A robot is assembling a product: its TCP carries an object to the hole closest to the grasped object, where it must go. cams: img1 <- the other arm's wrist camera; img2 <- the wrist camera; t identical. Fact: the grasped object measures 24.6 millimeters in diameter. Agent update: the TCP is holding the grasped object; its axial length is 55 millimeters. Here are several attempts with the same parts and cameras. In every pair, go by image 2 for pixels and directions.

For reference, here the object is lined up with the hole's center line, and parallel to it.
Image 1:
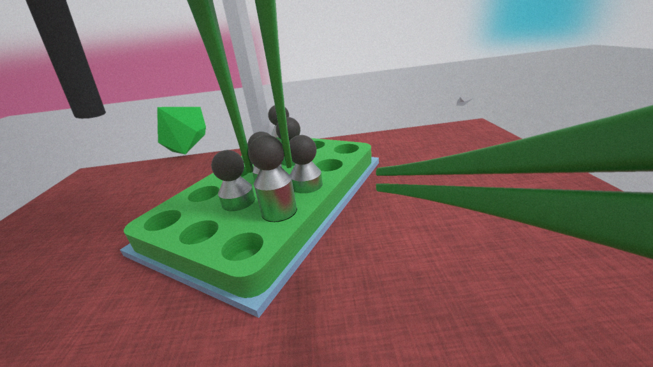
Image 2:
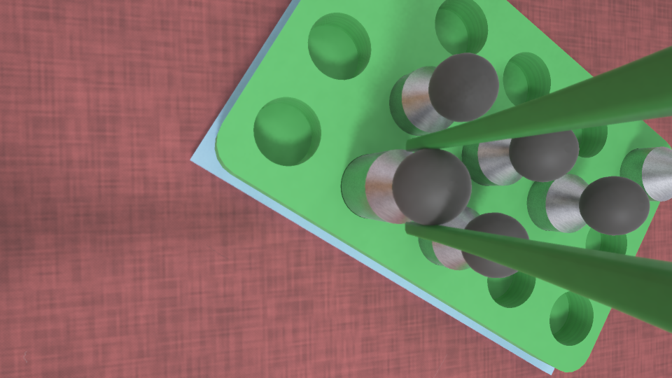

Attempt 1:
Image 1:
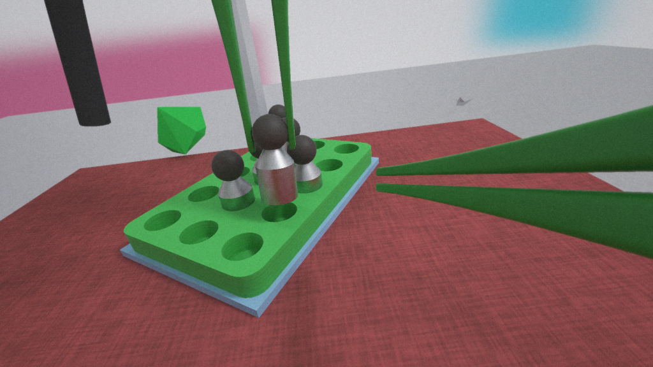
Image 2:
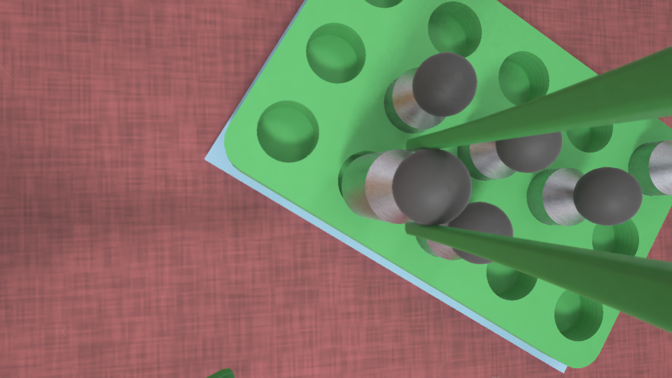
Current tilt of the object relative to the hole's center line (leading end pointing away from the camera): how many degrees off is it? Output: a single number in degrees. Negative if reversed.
-6
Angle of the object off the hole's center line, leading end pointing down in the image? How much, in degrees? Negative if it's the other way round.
-3
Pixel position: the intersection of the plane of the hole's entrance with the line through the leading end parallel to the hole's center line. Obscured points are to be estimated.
(363, 187)
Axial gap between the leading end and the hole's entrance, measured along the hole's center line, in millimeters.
12 mm

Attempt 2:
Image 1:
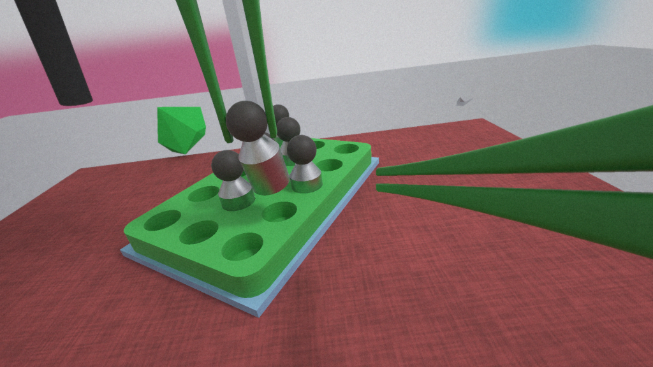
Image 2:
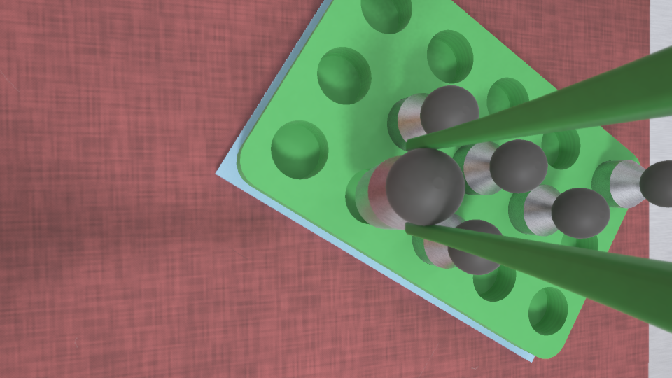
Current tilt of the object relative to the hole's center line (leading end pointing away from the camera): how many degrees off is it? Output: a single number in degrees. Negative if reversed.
11
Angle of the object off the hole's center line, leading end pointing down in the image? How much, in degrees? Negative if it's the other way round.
5
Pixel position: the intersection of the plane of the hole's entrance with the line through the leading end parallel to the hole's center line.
(362, 195)
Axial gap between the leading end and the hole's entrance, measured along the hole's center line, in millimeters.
25 mm

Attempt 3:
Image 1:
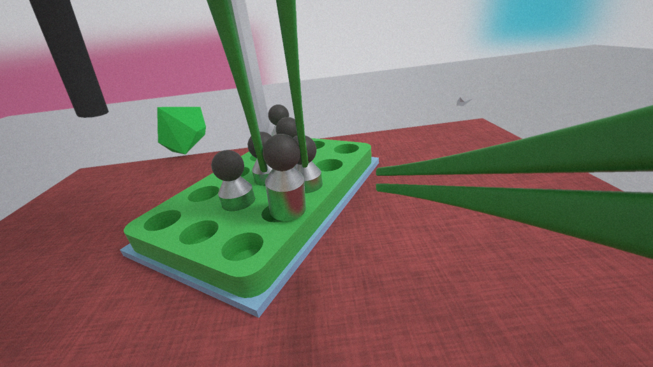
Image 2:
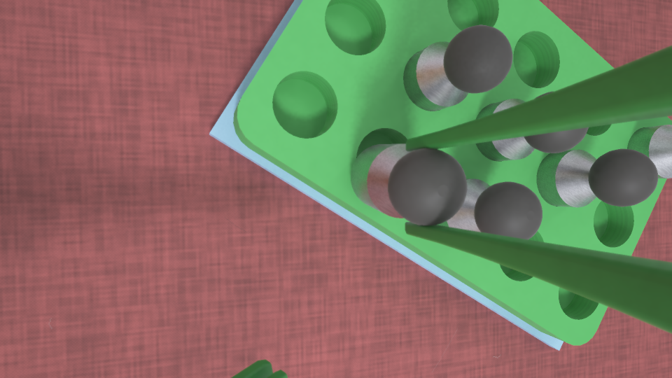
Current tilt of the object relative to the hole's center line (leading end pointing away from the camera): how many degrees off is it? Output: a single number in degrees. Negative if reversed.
7
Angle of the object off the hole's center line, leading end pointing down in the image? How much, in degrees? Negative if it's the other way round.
-4
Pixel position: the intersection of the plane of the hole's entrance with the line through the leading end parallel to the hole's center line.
(378, 176)
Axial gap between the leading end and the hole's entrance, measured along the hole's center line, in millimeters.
3 mm

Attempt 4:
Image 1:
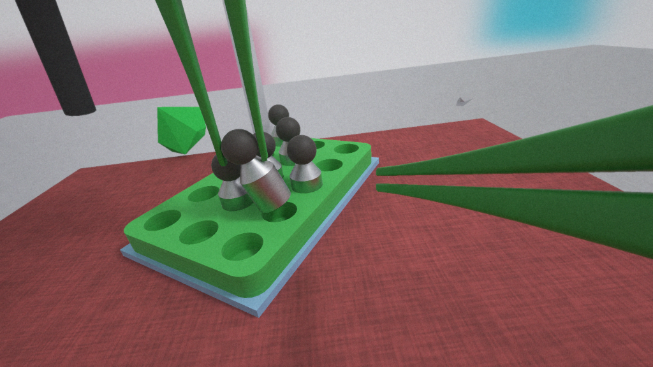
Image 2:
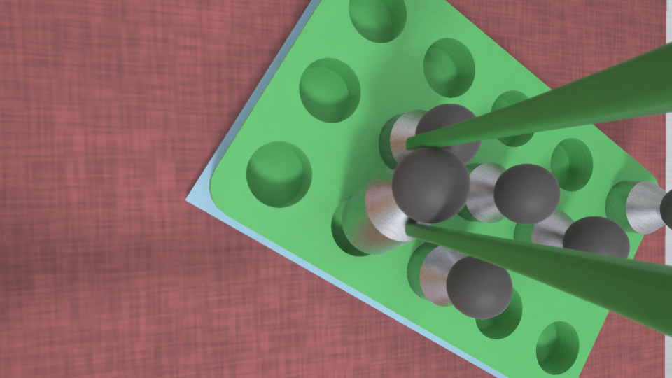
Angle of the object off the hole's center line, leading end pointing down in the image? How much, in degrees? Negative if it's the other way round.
19
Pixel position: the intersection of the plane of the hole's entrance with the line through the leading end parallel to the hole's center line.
(364, 221)
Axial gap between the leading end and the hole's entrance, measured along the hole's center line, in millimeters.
8 mm

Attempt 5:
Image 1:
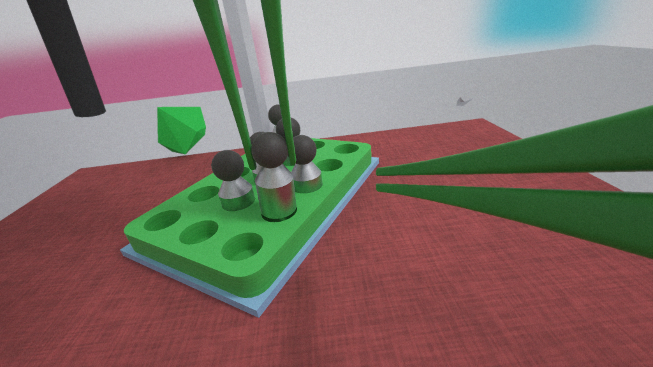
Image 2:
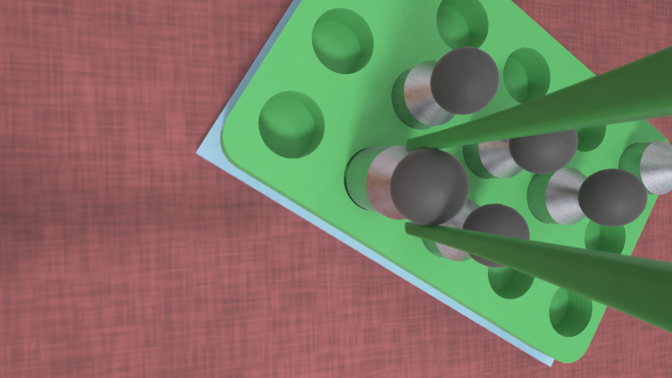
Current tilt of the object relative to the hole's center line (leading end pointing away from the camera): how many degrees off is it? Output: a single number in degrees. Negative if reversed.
4
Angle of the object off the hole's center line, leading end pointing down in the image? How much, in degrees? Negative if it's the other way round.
-4
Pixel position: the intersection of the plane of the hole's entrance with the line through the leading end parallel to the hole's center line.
(373, 178)
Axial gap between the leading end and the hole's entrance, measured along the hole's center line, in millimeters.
3 mm
